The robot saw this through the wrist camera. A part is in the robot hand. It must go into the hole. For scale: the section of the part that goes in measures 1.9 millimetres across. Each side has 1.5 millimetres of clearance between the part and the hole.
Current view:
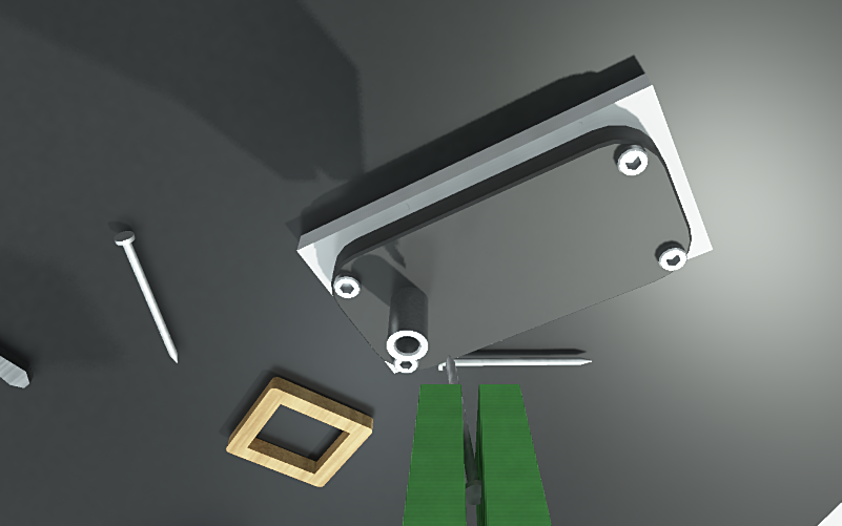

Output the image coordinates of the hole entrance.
(407, 346)
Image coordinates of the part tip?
(448, 355)
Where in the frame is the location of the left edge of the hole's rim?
(395, 346)
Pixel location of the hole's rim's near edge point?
(407, 337)
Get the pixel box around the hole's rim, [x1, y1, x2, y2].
[395, 337, 419, 354]
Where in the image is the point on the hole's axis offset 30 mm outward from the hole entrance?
(401, 465)
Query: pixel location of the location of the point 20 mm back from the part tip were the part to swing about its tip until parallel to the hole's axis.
(450, 432)
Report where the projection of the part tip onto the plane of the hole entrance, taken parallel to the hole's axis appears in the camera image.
(448, 348)
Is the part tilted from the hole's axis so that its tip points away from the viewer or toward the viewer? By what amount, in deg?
10 degrees away
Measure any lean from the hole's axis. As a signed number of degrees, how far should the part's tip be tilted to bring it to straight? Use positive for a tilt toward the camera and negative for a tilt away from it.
+10°
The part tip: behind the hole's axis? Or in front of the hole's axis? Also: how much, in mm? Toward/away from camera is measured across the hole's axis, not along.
0.4 mm behind
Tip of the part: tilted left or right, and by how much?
Left by 5°
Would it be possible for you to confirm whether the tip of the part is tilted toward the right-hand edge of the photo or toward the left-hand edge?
It is tilted toward the left-hand edge.
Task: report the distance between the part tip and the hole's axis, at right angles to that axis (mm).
8.4
